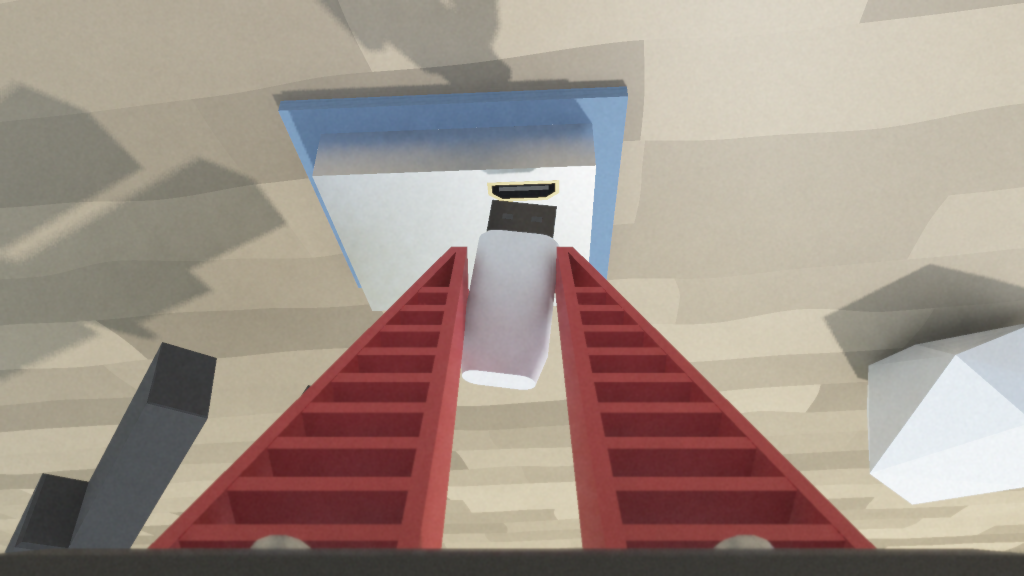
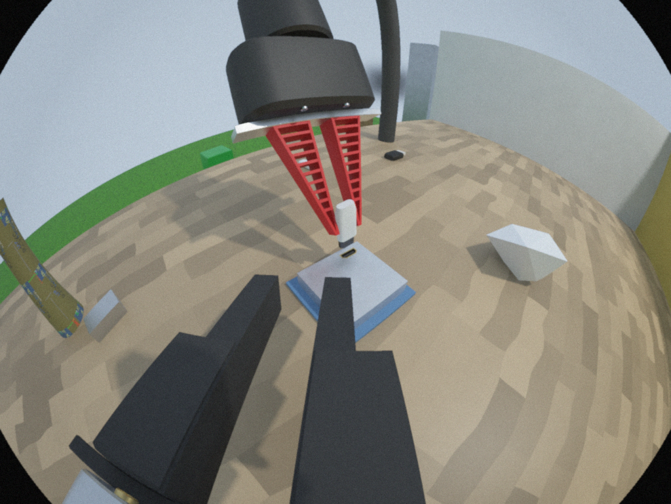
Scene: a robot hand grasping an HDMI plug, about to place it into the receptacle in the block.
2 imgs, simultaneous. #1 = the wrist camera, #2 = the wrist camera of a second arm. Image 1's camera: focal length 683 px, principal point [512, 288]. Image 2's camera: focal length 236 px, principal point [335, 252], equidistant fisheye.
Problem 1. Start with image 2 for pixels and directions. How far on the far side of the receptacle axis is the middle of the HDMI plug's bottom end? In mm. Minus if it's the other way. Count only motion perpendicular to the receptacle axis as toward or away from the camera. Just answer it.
2.5

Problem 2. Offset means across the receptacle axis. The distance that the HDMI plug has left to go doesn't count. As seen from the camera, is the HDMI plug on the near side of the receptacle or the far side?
far

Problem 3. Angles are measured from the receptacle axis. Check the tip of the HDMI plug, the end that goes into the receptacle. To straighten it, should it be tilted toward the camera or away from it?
Toward the camera

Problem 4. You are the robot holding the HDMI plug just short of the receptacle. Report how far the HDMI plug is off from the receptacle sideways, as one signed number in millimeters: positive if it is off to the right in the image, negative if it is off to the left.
-2.1 mm

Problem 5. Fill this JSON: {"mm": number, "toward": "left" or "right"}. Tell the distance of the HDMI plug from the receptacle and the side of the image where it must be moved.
{"mm": 2.1, "toward": "right"}

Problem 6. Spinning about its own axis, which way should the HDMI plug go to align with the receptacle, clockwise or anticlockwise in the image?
It should go anticlockwise.

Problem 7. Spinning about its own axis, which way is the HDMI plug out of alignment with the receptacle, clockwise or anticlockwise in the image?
It's out clockwise.
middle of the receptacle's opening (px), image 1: [523, 191]
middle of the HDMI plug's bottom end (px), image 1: [524, 208]
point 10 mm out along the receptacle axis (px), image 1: [524, 226]
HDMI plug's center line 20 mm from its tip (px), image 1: [512, 286]
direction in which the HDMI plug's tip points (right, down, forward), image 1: [0.13, -0.84, 0.52]
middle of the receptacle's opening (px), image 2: [349, 253]
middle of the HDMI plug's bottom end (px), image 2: [347, 244]
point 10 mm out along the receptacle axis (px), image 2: [349, 244]
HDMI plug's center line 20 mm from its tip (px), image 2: [346, 226]
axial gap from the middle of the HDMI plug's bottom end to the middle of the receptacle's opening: 7.7 mm
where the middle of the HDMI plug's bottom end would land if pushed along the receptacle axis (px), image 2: [346, 251]
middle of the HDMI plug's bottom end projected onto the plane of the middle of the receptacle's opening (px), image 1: [524, 181]
